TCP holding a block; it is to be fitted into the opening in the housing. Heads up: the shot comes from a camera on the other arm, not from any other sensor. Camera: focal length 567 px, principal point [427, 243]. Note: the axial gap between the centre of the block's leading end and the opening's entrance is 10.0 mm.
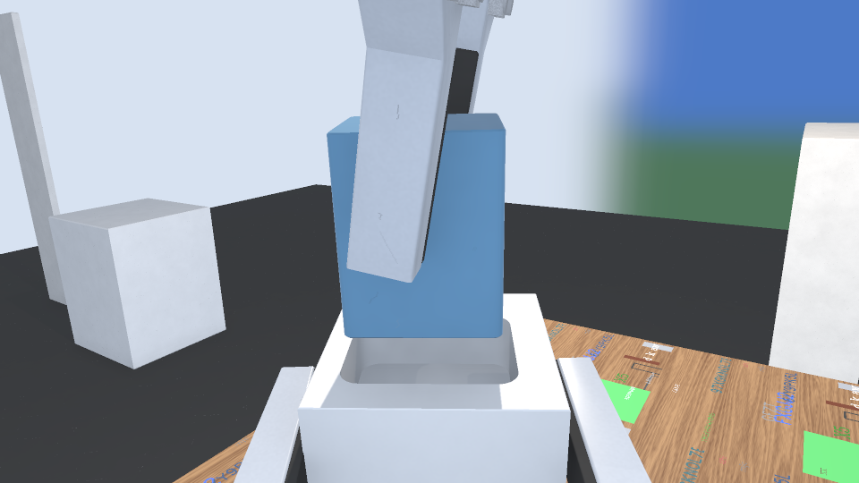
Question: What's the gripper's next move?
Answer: It's lined up and straight, so slide it straight in.
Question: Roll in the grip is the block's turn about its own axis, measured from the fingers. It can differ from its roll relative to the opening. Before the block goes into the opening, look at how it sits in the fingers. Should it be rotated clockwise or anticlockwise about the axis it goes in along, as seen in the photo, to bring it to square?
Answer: It should be rotated clockwise.
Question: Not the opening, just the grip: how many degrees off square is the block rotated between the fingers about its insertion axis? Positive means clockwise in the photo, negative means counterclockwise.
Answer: -9°
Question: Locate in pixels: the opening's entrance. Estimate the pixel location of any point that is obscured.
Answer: [431, 346]
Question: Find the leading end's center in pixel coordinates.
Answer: [425, 311]
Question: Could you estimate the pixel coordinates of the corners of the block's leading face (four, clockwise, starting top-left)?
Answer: [362, 288], [496, 288], [503, 339], [342, 338]
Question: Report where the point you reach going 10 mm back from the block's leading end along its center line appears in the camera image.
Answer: [424, 270]
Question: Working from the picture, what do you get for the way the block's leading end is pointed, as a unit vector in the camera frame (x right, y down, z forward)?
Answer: [0.03, 0.94, 0.33]
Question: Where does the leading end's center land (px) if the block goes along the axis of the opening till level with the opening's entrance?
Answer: [427, 350]
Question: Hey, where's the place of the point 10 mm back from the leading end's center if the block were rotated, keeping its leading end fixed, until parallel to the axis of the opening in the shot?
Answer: [424, 270]
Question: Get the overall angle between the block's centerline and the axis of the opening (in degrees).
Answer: 0°
